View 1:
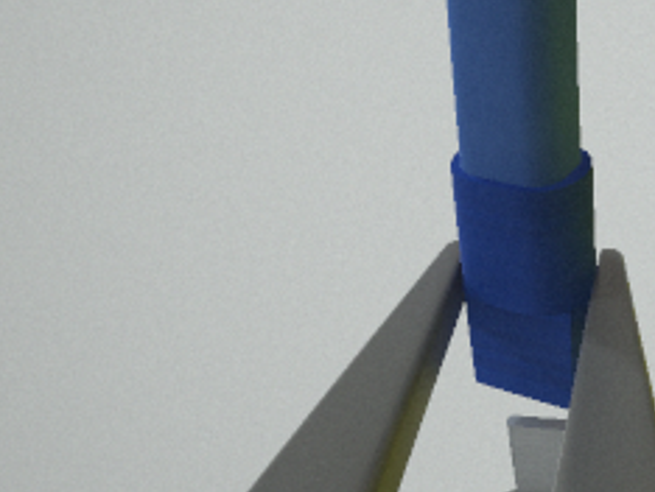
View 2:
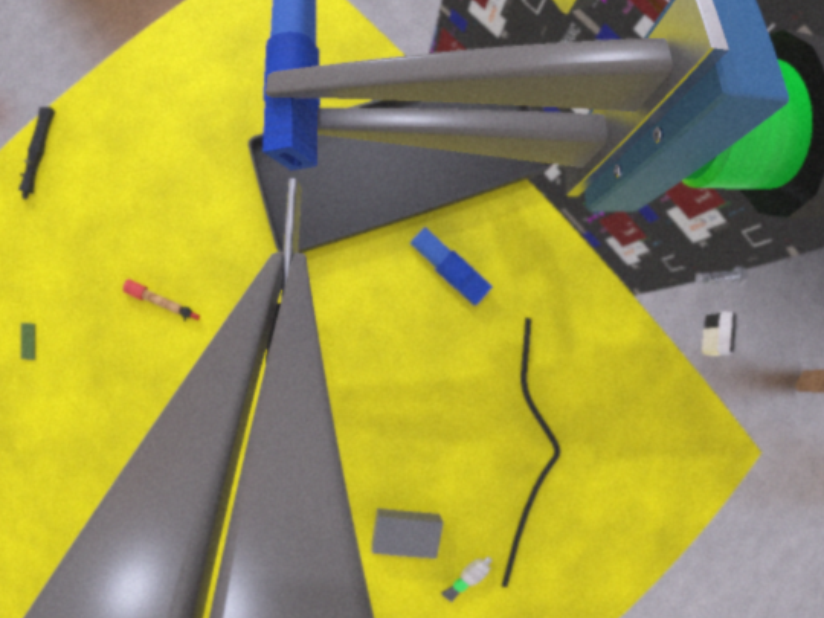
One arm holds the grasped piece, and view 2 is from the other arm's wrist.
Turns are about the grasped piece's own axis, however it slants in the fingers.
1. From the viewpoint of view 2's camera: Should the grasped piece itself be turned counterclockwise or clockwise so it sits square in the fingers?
Clockwise
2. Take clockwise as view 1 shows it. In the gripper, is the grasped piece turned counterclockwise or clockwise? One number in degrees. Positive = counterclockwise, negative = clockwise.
-18
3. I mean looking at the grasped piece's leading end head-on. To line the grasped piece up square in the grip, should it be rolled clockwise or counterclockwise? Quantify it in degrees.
Clockwise, 18°
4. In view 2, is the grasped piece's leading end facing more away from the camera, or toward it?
Toward
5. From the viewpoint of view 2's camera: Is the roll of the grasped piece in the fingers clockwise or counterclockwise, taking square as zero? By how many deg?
Counterclockwise, 18°
